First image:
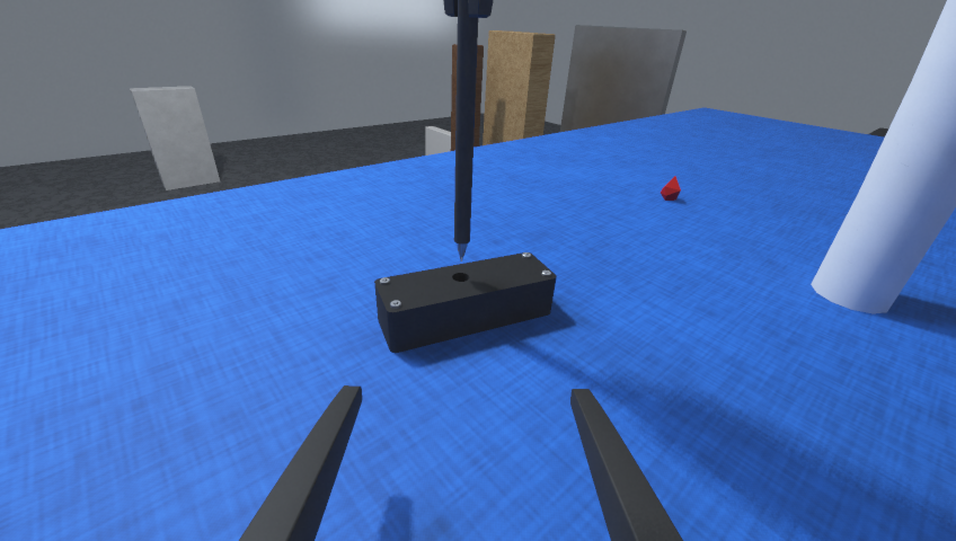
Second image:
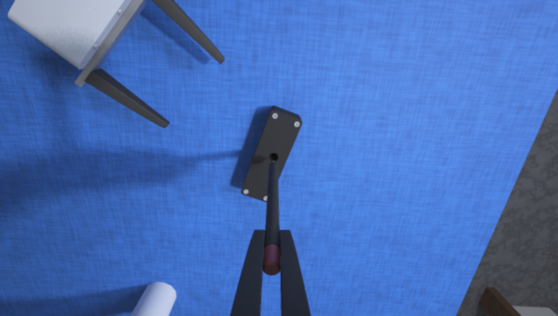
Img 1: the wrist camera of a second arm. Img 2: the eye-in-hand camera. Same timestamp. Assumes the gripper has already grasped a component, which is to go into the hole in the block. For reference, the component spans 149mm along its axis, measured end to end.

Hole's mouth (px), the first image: [460, 277]
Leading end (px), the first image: [461, 261]
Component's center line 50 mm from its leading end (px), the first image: [463, 176]
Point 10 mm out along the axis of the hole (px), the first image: [461, 262]
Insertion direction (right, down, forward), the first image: [-0.05, 0.86, 0.51]
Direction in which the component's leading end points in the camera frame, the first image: [-0.04, 0.86, 0.51]
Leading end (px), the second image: [273, 161]
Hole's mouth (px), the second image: [273, 157]
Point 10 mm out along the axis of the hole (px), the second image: [273, 160]
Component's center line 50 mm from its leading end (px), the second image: [273, 182]
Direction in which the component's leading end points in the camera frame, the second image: [-0.01, -0.36, 0.93]
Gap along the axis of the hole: 10.8 mm
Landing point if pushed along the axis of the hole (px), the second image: [273, 157]
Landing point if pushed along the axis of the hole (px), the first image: [460, 276]
